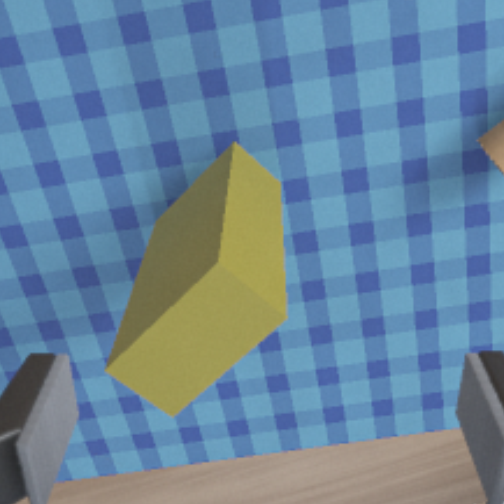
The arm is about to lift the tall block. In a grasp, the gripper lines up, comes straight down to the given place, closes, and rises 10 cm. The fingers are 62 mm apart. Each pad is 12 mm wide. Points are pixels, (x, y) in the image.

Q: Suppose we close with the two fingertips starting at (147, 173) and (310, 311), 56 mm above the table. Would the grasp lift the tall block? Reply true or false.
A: true
